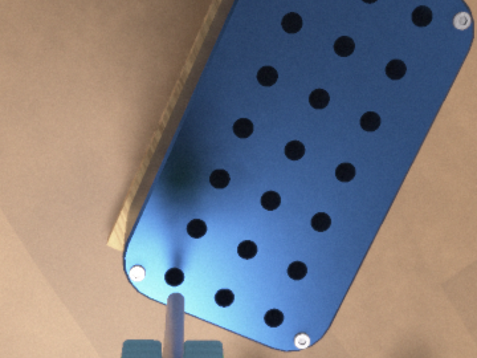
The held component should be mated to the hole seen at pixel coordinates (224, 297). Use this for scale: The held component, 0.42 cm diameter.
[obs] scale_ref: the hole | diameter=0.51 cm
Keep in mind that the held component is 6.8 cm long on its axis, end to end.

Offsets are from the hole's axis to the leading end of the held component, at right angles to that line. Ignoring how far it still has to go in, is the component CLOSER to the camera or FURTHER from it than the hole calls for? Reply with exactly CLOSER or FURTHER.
CLOSER
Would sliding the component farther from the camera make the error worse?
No
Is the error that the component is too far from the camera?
No
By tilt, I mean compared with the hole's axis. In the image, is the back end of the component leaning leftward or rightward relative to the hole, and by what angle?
Leftward, 2°
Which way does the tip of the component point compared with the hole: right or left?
Right
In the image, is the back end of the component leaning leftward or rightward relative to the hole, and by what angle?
Leftward, 2°
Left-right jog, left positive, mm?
-12 mm
